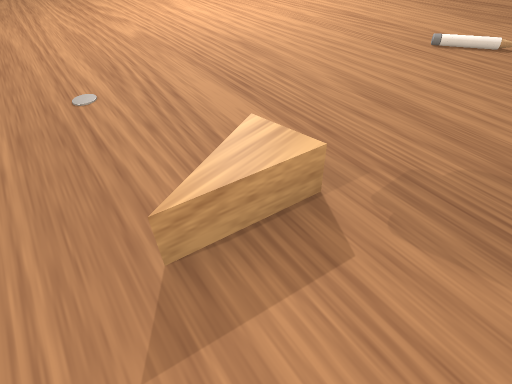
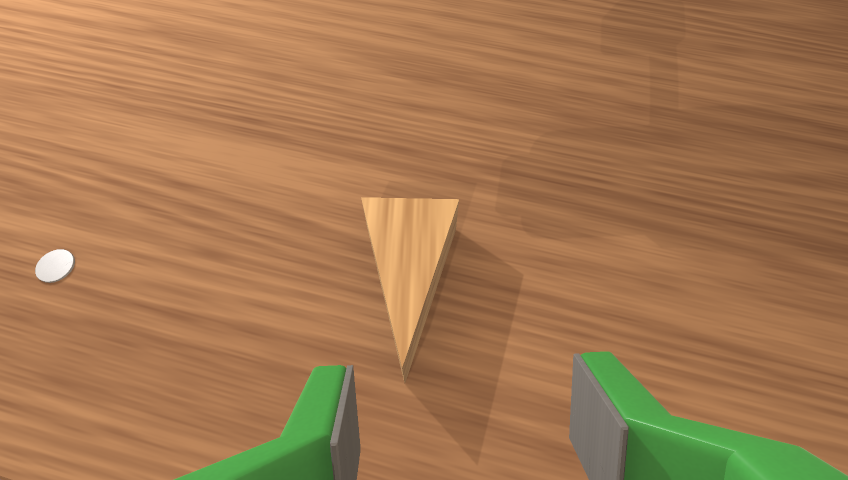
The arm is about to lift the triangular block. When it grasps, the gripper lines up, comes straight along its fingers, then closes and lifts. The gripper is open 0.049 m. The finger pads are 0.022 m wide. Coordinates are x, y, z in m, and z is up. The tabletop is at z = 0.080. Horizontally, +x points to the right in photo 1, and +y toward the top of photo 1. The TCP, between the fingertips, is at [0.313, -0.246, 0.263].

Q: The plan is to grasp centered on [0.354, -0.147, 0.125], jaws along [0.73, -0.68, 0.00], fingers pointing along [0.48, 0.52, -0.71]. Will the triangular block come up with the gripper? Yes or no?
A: No
